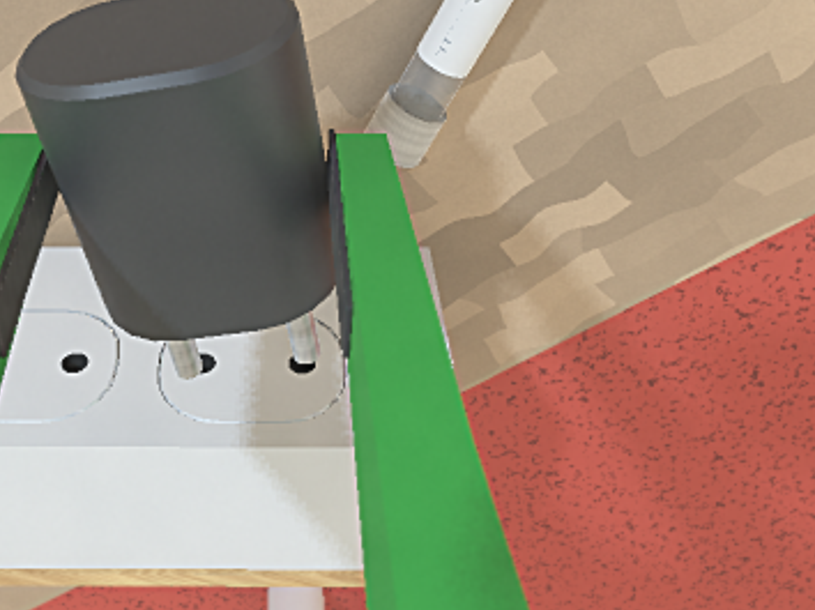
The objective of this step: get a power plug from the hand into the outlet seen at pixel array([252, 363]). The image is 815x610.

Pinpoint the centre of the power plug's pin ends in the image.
(248, 363)
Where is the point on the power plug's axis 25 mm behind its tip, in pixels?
(214, 244)
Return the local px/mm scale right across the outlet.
5.2
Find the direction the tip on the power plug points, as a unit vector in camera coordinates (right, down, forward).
[0.18, 0.80, 0.57]
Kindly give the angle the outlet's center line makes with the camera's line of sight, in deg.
43 deg
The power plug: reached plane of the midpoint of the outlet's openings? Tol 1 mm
no
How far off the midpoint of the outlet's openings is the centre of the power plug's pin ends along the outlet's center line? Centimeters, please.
2.2 cm
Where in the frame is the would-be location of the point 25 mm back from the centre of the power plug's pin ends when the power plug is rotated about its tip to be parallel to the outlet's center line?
(245, 242)
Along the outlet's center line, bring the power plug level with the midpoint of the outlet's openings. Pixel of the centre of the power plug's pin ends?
(250, 453)
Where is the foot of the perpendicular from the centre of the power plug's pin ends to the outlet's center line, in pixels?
(250, 275)
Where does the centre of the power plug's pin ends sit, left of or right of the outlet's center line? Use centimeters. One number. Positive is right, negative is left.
-0.1
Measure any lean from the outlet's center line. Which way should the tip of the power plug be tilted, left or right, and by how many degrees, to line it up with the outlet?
Left, 10 degrees
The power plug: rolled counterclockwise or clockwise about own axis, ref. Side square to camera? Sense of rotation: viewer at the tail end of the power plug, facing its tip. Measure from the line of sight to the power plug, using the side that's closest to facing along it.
clockwise
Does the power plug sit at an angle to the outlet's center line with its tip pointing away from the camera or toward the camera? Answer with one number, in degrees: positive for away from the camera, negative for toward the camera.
-1
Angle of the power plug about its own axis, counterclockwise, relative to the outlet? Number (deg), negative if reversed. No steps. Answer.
0
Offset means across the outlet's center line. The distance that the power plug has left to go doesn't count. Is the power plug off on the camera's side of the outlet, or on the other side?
the camera's side
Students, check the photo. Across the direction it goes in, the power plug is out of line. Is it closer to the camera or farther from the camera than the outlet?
Closer
